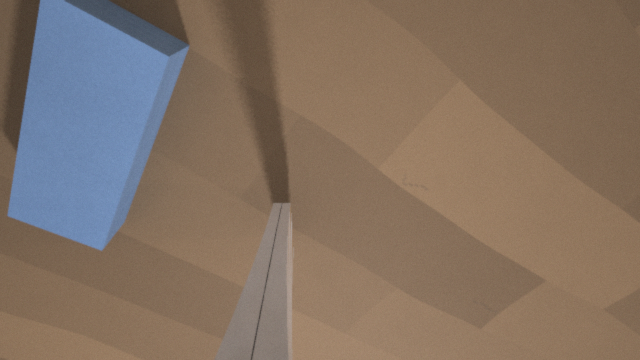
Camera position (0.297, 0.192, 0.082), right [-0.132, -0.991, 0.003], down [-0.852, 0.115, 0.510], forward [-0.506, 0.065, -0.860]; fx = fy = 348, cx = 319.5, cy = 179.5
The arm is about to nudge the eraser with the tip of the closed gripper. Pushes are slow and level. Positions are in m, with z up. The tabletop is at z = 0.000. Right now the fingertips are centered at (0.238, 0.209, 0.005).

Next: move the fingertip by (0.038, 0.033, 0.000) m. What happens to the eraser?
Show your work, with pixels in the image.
The push goes from (284, 225) to (109, 109).
In the image, it goes mostly left.
The center of mass is at (93, 135). Projected to the push's height, it's at (96, 132).
The push's line passes above the center of mass.
Pushing left, above the center of mass, turns it counterclockwise.
Answer: It slides, and turns counterclockwise by about 30° (seen from above).
